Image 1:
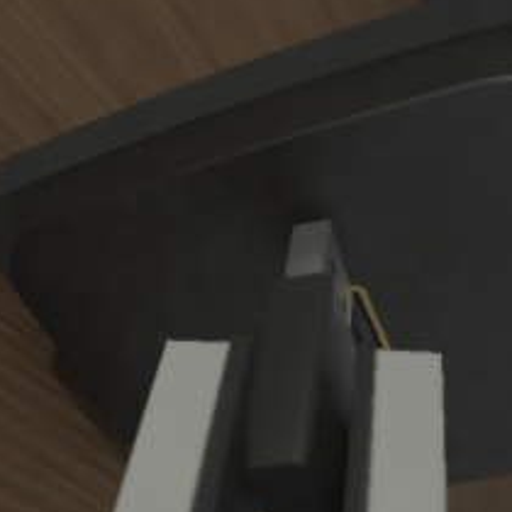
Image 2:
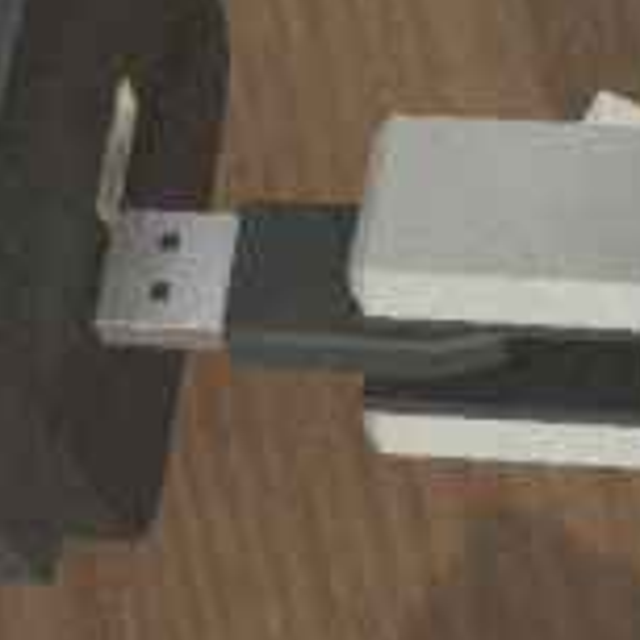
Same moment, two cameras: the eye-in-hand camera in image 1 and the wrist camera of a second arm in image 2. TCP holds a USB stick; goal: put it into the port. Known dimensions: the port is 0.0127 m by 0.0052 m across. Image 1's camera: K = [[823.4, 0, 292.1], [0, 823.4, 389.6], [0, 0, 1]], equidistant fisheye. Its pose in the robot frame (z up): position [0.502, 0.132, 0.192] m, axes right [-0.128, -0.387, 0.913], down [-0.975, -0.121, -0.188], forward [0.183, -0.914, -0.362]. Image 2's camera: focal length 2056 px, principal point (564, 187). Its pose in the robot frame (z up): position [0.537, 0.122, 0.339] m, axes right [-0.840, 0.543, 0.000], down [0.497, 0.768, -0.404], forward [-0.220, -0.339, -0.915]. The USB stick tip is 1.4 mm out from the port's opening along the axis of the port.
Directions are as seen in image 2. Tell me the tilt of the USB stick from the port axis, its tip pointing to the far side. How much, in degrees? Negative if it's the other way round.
1

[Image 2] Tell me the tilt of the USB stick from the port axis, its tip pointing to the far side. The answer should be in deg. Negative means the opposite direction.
1

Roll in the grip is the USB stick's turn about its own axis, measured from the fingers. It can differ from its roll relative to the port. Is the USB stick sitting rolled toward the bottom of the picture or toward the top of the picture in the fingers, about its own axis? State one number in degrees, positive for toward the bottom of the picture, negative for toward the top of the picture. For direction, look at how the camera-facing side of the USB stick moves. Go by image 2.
14

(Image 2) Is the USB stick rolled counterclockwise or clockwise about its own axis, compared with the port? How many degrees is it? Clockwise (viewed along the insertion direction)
7° clockwise

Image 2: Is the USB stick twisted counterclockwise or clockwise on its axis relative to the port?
clockwise

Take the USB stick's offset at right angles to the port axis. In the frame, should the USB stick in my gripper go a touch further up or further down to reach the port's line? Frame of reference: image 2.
up

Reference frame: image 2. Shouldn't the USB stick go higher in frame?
Yes

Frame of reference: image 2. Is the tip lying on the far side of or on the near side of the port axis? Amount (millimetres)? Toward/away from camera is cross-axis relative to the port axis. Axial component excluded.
5.2 mm to the near side

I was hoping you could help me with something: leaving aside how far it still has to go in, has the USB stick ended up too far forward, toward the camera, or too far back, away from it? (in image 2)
forward
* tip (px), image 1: (324, 261)
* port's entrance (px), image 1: (356, 330)
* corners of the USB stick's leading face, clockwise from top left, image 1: (292, 224), (329, 218), (353, 296), (319, 301)
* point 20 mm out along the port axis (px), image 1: (342, 443)
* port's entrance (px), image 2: (117, 154)
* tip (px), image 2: (108, 275)
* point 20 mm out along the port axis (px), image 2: (326, 169)
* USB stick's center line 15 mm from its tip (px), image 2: (269, 283)
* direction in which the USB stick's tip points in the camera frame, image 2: [-1.00, -0.05, 0.05]
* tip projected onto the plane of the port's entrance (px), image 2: (93, 274)
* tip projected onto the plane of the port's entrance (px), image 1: (325, 255)
